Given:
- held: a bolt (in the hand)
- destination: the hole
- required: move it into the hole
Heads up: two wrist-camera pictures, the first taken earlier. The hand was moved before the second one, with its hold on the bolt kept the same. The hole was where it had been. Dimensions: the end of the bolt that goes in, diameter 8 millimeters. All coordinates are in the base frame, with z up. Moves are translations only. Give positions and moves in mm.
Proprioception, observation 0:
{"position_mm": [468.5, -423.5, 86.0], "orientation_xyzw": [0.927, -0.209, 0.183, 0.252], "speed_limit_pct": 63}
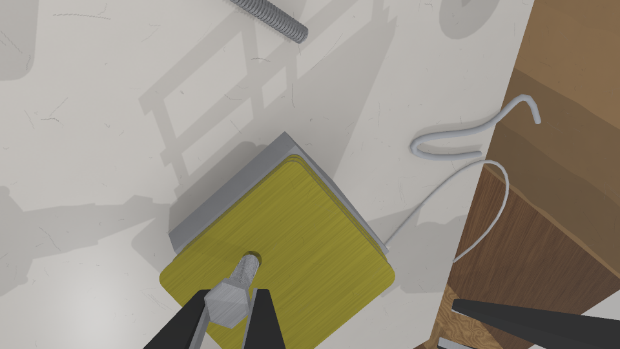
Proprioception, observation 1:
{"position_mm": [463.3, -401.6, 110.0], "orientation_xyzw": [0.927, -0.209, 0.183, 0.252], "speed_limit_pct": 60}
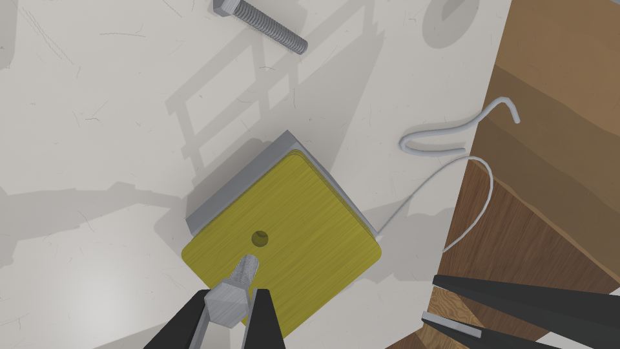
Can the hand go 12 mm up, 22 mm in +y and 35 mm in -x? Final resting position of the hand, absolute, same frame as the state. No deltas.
[428.3, -379.6, 122.0]
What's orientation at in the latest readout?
[0.927, -0.209, 0.183, 0.252]
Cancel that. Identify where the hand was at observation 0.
[468.5, -423.5, 86.0]
